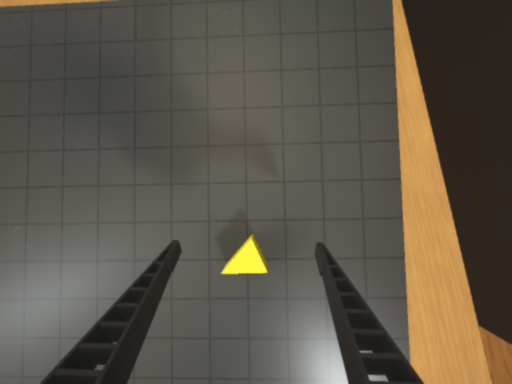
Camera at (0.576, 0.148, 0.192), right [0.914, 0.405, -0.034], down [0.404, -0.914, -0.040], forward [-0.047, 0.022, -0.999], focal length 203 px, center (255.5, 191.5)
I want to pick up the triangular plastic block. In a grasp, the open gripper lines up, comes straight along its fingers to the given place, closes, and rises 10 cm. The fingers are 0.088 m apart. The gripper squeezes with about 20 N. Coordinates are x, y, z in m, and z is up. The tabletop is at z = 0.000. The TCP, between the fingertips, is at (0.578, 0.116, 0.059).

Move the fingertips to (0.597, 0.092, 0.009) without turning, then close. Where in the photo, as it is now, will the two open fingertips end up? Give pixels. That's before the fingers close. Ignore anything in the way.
(210, 266) and (309, 268)

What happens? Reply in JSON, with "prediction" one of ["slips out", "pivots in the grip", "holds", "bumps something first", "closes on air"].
{"prediction": "holds"}
